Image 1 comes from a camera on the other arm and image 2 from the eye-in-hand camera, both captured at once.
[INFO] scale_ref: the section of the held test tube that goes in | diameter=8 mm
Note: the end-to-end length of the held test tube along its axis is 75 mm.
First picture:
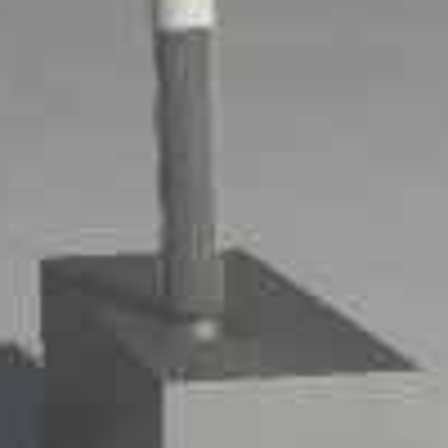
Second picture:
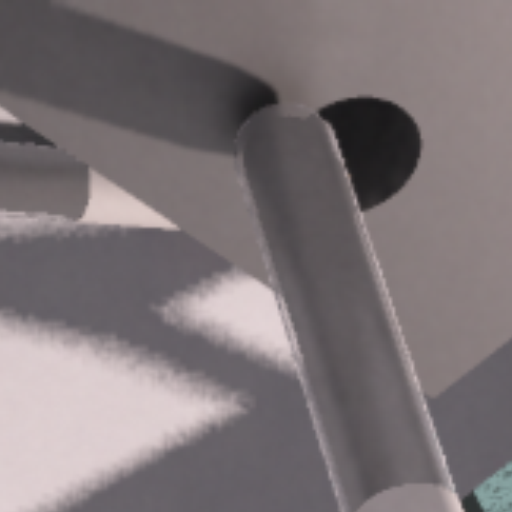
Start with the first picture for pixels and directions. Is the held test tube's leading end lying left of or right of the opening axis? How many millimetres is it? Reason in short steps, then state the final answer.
Tip at (191, 310), opening at (217, 330)
Gap along the axis ≈ 1.3 mm
Pushed straight in, it lands at (191, 320)
Its miss has a component of 26.3 px left
Scale that way ≈ 7.63 px/mm
Offset = 26.3 / 7.63 = 3.4 mm
Answer: 3.4 mm left

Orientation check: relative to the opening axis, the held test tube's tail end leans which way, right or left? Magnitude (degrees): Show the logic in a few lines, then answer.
Tip at (191, 310)
30 mm back along its center line: (184, 82)
If it were straight, that would be at (192, 82)
The difference has a component of 8.2 px left
At about 7.76 px/mm, that's 8.2 / 7.76 = 1.1 mm
Its tail end leans asin(1.1 / 30) = 2° that way, so its tip points right
Answer: 2 degrees left

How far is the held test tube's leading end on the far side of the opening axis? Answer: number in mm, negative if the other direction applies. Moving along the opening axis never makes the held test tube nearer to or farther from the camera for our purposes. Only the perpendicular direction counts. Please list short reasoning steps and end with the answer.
The first picture: tip at (191, 310), opening at (217, 330)
The second picture: tip at (281, 141), opening at (351, 158)
Let g be the gap along the axis, d the offset away from the first picture's camera, and s the offset to the right in the first picture
s ≈ -3.5 mm
In the first picture it looks 2.5 mm out along the axis: 0.98 g + 0.2 d = 2.5
In the second picture it looks -3.0 mm out along the axis: 0.7 g - 0.7 d - 0.12 s = -3.0
Solving: g = 1.3 mm, d = 6.2 mm
Answer: 6.2
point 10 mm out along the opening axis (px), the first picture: (218, 253)
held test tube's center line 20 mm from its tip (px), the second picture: (344, 335)
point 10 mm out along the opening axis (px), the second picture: (386, 247)
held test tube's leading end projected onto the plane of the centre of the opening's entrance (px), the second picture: (277, 129)

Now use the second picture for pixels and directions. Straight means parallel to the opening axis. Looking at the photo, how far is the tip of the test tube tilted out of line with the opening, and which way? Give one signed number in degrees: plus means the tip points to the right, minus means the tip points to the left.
2°

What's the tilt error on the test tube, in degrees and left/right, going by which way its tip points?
2° right
